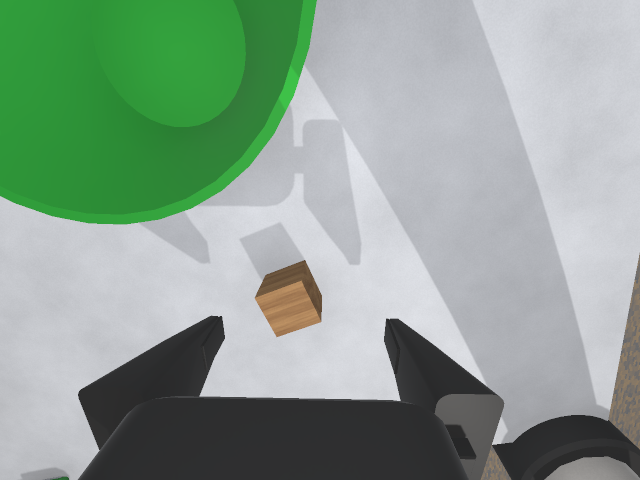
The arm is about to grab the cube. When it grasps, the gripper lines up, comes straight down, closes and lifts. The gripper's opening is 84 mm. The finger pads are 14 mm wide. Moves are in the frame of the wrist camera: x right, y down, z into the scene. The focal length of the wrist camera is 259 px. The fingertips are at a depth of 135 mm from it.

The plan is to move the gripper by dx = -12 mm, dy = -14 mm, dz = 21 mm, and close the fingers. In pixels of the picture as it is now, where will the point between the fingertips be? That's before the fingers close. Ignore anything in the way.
[285, 292]

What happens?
It's held firmly, and lifts cleanly.

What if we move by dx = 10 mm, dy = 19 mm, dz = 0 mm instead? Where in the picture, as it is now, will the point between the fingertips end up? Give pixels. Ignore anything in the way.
[322, 364]
